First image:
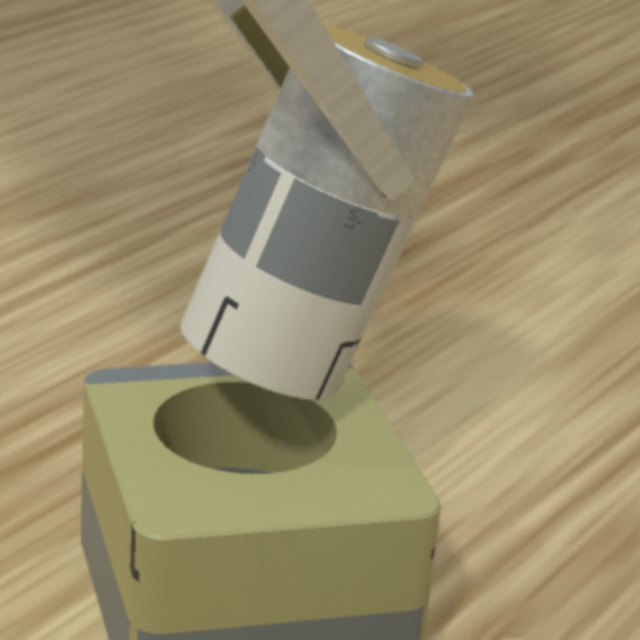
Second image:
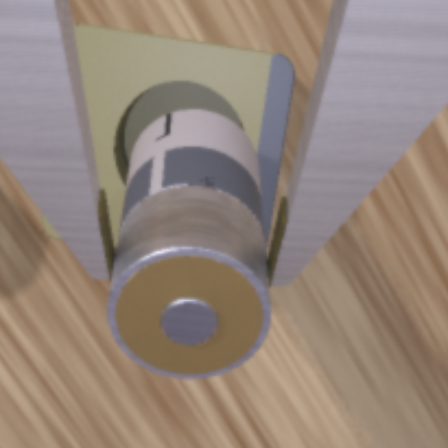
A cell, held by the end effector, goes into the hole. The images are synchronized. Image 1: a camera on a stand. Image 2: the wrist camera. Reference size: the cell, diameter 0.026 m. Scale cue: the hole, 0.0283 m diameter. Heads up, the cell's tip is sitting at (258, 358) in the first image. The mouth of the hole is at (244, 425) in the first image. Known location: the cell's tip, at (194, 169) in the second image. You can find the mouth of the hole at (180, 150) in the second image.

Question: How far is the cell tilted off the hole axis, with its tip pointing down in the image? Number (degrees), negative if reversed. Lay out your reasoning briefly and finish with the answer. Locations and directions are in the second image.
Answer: Tip at (194, 169)
50 mm back along its center line: (189, 318)
If it were straight, that would be at (189, 210)
The difference has a component of 113.2 px down in the image
At about 6.43 px/mm, that's 113.2 / 6.43 = 17.6 mm
Its rear end leans asin(17.6 / 50) = 21° that way, so its tip points up in the image
Answer: -21
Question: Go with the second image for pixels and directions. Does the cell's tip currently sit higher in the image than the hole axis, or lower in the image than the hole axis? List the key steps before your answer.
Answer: Tip at (194, 169), hole at (180, 150)
Gap along the axis ≈ 9.7 mm
Pushed straight in, it lands at (195, 164)
Its miss has a component of 13.7 px down in the image
Scale that way ≈ 4.81 px/mm
Offset = 13.7 / 4.81 = 2.8 mm
Answer: Lower
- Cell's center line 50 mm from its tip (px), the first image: (391, 57)
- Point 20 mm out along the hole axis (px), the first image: (252, 308)
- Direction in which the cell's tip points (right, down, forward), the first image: [-0.37, 0.88, 0.29]
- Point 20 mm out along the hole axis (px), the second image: (177, 161)
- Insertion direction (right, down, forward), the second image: [-0.01, -0.33, 0.94]
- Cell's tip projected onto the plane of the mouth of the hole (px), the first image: (254, 413)
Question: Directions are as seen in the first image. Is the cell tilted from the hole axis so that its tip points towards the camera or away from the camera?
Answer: Towards
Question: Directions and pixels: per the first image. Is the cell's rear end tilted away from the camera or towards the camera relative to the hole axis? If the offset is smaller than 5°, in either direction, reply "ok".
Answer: Away
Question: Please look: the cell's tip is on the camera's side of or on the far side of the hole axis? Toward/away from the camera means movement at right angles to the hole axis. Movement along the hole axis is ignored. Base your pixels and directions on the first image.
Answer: Far side
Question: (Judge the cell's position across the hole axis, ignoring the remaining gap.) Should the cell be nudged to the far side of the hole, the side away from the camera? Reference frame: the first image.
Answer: No
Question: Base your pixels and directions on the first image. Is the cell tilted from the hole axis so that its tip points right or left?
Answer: Left
